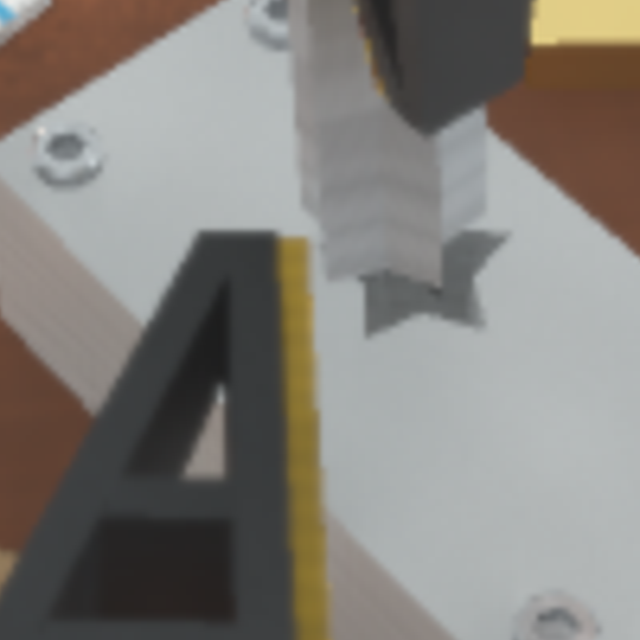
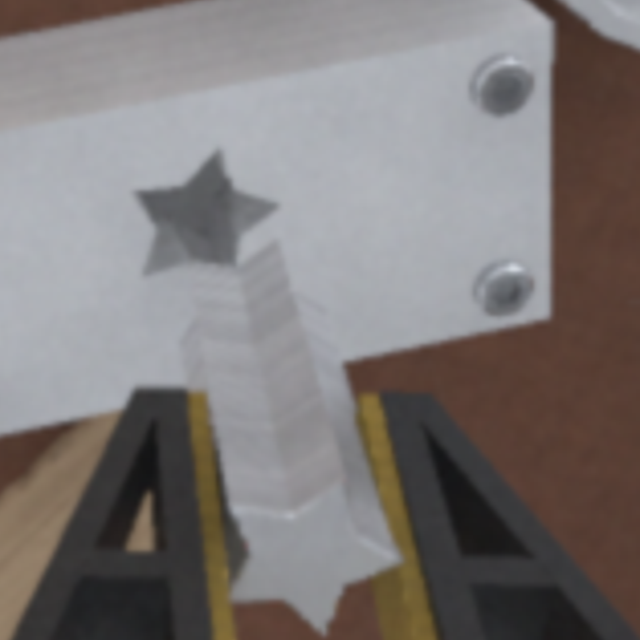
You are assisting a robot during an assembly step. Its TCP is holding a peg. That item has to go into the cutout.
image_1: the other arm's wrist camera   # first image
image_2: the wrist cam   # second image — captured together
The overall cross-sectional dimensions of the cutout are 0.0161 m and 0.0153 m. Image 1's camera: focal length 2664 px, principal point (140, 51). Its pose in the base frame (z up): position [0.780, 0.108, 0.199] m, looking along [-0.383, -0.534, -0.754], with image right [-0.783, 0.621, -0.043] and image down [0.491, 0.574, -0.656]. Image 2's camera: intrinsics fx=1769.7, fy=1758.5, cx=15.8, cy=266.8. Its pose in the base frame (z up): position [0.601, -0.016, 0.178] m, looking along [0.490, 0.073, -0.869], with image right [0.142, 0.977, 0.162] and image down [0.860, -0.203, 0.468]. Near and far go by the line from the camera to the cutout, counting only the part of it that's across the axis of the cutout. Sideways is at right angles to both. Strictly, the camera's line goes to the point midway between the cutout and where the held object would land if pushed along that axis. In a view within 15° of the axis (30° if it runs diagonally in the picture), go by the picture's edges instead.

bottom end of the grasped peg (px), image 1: (390, 233)

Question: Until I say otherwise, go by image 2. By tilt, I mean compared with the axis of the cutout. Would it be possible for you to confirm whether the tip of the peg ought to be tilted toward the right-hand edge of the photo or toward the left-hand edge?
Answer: It ought to be tilted toward the left-hand edge.

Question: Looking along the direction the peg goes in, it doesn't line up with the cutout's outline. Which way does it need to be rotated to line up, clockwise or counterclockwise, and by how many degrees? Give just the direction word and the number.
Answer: counterclockwise 11

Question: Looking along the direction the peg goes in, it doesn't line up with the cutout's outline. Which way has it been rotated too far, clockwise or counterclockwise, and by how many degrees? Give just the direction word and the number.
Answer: clockwise 11
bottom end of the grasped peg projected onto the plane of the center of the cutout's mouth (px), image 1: (387, 306)
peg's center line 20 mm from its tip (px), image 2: (269, 405)
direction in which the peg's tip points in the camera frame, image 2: [0.01, -0.43, 0.90]
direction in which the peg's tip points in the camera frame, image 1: [0.09, 0.78, 0.62]
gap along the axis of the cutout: 10 mm
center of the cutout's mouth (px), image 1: (416, 266)
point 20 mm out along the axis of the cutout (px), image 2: (257, 318)
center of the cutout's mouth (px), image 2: (201, 221)
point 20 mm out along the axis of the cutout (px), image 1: (425, 108)
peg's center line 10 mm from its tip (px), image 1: (386, 136)
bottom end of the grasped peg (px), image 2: (245, 302)

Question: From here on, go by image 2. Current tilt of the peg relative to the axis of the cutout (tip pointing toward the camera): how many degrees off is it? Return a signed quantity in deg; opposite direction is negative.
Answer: -7

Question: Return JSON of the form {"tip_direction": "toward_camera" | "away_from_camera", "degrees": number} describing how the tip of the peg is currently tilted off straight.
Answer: {"tip_direction": "away_from_camera", "degrees": 7}

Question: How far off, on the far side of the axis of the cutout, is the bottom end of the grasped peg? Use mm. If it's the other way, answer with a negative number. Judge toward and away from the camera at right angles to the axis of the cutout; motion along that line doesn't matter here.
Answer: +5

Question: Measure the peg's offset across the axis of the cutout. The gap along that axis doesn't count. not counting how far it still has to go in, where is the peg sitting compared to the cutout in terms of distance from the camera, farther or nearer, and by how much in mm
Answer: farther, 5 mm
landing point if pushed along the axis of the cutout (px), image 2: (219, 256)
